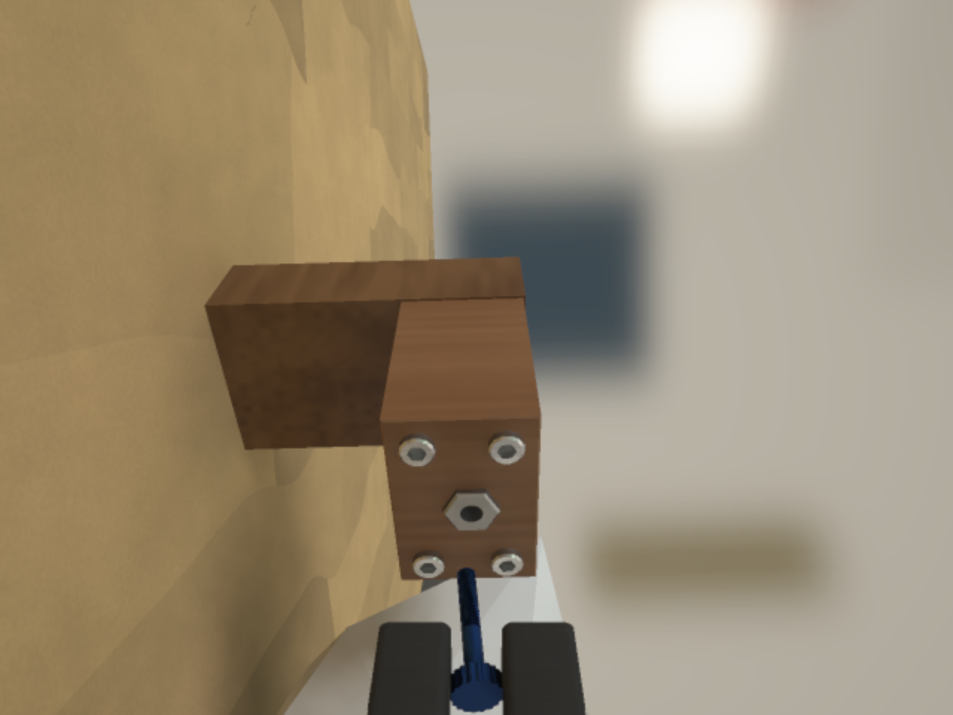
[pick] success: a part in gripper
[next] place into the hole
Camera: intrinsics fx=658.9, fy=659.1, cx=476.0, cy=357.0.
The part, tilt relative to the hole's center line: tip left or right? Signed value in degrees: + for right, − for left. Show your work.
Tip at [466, 573]
20 mm back along its center line: [476, 694]
If it were straight, that would be at [465, 696]
The difference has a component of 11.2 px right
At about 7.56 px/mm, that's 11.2 / 7.56 = 1.5 mm
Its rear end leans asin(1.5 / 20) = 4° that way, so its tip points left
=> -4
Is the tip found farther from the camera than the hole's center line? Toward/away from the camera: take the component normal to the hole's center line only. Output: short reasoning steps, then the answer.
Tip at [466, 573], hole at [471, 513]
Gap along the axis ≈ 10.6 mm
Pushed straight in, it lands at [466, 523]
Its miss has a component of 9.2 px farther from the camera
Scale that way ≈ 4.18 px/mm
Offset = 9.2 / 4.18 = 2.2 mm
=> Yes
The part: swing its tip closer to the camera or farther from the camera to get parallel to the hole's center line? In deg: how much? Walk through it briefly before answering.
Tip at [466, 573]
20 mm back along its center line: [476, 694]
If it were straight, that would be at [465, 696]
The difference has a component of 1.8 px closer to the camera
At about 4.3 px/mm, that's 1.8 / 4.3 = 0.4 mm
Its rear end leans asin(0.4 / 20) = 1° that way, so its tip points farther from the camera
=> Closer, 1 deg
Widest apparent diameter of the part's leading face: 19 px
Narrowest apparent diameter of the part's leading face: 13 px
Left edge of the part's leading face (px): [456, 574]
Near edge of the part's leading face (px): [466, 566]
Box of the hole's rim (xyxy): [460, 505, 483, 522]
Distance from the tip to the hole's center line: 2.4 mm
